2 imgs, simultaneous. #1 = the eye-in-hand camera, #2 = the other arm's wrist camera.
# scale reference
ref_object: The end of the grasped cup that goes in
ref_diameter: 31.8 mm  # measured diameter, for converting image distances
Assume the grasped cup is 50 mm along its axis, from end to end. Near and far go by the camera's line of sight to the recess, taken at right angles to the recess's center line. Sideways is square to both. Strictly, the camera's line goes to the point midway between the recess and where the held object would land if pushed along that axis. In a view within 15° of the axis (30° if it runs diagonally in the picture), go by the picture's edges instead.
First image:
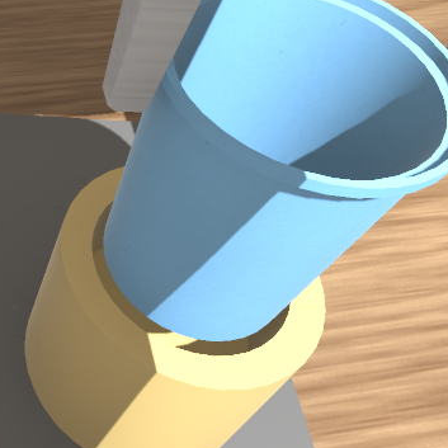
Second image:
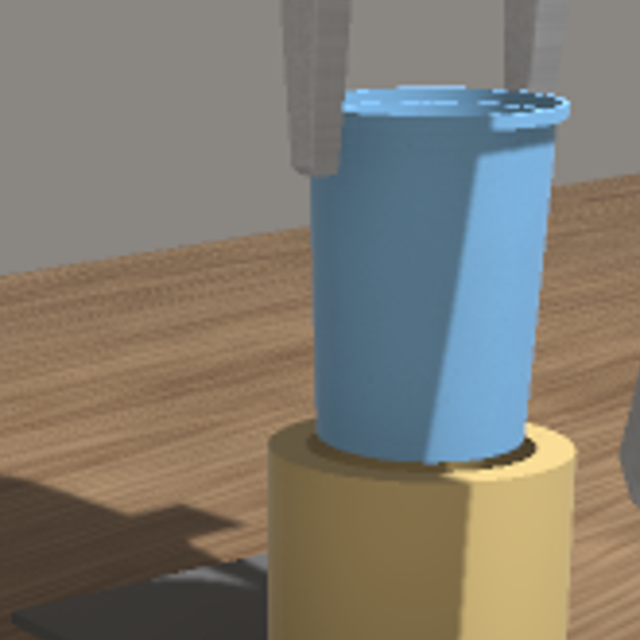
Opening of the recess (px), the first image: (189, 262)
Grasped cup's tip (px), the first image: (192, 256)
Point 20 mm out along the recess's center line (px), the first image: (228, 198)
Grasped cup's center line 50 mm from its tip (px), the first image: (309, 66)
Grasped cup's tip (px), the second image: (419, 432)
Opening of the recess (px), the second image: (419, 443)
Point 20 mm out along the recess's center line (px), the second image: (423, 316)
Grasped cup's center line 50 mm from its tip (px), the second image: (432, 104)
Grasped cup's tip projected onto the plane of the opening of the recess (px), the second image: (418, 443)
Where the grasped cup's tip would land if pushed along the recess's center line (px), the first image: (188, 262)
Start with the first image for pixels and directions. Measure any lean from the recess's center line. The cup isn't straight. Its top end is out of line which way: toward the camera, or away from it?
toward
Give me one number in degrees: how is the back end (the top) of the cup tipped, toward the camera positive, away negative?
+3°
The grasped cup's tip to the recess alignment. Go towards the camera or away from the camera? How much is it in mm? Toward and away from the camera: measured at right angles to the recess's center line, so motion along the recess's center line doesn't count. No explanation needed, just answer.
0 mm
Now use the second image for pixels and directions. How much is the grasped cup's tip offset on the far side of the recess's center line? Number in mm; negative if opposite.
0
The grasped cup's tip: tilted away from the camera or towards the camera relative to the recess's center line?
Away
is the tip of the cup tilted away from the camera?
yes
